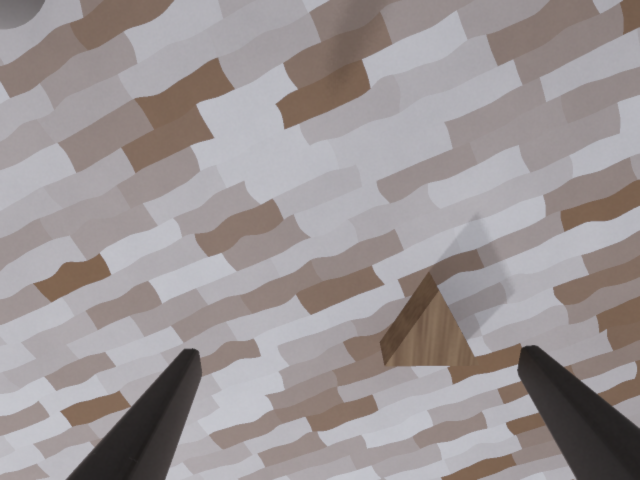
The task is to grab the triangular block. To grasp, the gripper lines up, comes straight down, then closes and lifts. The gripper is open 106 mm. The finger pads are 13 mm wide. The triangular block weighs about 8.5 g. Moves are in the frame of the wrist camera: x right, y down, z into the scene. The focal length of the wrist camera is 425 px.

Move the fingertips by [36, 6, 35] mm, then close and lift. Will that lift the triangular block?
No.

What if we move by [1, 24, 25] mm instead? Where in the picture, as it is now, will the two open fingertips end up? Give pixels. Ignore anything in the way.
[220, 405] and [491, 403]
